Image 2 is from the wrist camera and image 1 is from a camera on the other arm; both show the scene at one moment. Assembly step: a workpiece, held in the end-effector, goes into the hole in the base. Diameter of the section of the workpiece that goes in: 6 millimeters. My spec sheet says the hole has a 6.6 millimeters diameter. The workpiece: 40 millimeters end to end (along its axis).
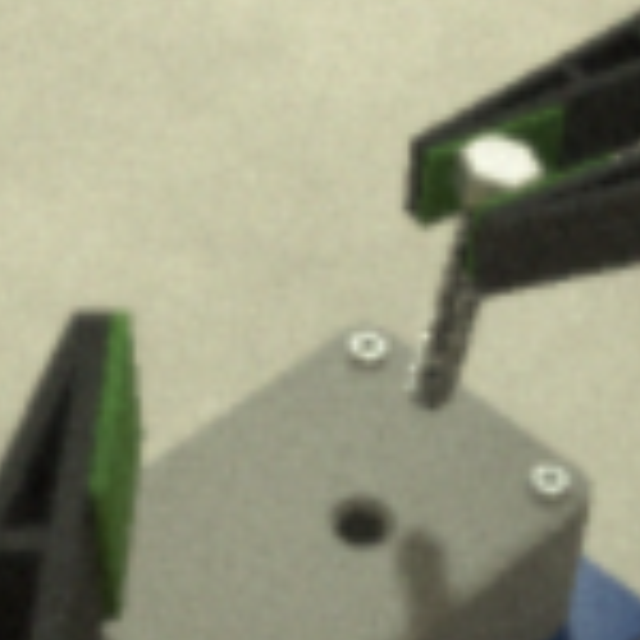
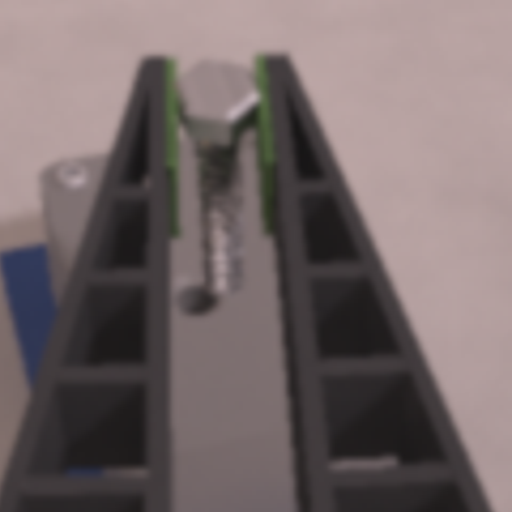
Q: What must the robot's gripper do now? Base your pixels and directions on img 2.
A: Swing the workpiece's upper end 9° away from the camera, pivoting on its tip. Move the workpiece 4.1 mm left and 11.3 mm away from the camera. Then slide it straight in.
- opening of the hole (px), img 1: [362, 522]
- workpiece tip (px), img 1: [428, 397]
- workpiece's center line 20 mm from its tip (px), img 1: [464, 282]
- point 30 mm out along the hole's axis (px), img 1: [377, 362]
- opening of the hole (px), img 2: [195, 294]
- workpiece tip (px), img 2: [223, 281]
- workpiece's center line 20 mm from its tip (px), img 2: [220, 191]
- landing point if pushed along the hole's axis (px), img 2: [223, 349]
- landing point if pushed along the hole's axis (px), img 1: [419, 472]
